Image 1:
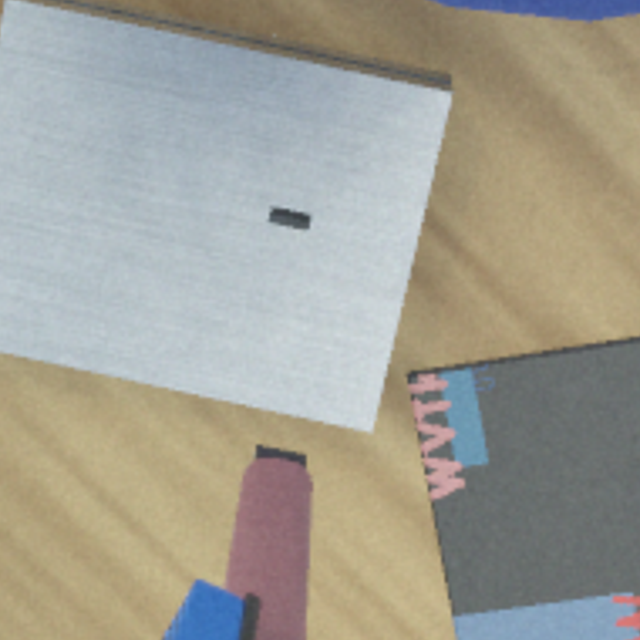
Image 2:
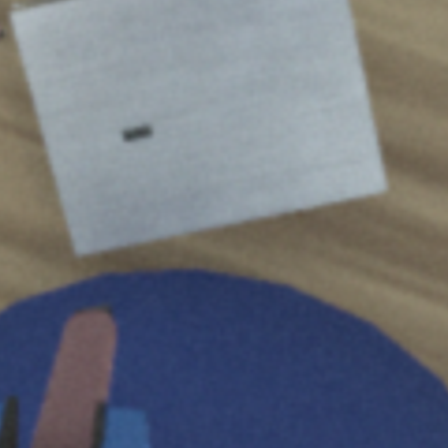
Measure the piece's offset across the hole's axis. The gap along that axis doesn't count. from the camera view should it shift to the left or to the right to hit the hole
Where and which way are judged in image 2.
to the right
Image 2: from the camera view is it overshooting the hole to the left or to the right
to the left
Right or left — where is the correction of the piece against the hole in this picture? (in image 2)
Right
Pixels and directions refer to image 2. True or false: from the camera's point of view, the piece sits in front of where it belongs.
False
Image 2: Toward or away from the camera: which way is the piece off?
Away from the camera
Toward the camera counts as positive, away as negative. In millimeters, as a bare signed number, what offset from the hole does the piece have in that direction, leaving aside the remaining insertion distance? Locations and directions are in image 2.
-1
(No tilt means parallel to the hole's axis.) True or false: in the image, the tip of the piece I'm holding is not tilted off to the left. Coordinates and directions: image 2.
True
